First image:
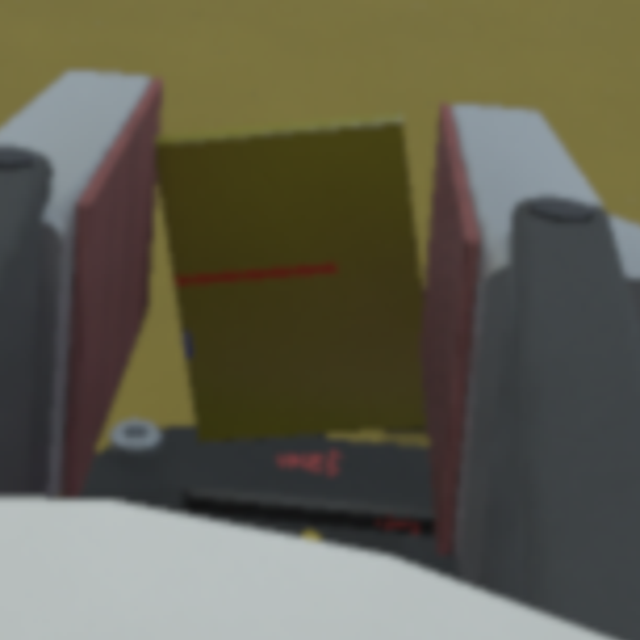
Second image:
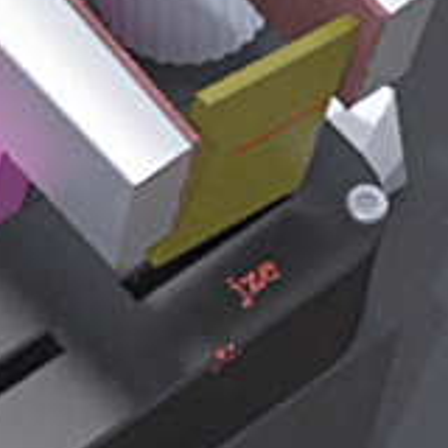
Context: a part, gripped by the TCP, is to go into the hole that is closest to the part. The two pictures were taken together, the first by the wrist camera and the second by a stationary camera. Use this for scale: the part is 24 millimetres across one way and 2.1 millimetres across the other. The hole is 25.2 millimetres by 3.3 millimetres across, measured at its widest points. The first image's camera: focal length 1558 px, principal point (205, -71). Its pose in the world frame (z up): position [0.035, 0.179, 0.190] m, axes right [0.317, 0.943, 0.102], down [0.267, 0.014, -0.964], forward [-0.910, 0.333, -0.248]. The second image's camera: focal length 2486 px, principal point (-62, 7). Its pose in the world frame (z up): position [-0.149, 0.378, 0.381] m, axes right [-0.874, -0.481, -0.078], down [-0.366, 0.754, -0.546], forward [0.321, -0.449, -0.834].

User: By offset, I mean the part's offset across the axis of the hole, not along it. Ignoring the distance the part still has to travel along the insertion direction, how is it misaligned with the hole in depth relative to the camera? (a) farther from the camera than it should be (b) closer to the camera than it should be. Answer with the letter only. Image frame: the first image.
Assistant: a
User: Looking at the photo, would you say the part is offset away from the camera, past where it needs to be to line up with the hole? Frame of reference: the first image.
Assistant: Yes
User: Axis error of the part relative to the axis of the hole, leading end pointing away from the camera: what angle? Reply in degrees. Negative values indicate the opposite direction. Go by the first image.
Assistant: 0
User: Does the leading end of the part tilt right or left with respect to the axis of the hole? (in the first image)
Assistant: Right
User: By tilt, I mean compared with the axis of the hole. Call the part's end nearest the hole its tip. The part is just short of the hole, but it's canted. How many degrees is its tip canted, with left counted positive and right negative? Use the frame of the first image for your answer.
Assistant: -10°
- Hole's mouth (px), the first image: (312, 512)
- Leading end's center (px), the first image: (317, 430)
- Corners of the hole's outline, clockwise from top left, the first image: (188, 490), (439, 514), (440, 534), (184, 510)
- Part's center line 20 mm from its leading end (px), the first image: (292, 244)
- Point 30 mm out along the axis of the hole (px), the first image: (327, 231)
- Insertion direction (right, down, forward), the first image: [-0.03, 0.97, 0.24]
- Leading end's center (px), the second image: (223, 221)
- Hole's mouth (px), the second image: (206, 236)
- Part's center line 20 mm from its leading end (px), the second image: (258, 121)
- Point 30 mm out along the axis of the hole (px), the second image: (223, 107)
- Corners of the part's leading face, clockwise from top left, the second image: (145, 256), (288, 175), (299, 186), (155, 268)
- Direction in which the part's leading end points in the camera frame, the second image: [-0.12, 0.65, 0.75]
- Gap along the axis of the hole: 7 mm
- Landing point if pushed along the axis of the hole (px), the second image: (219, 250)
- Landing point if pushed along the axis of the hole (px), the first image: (314, 497)
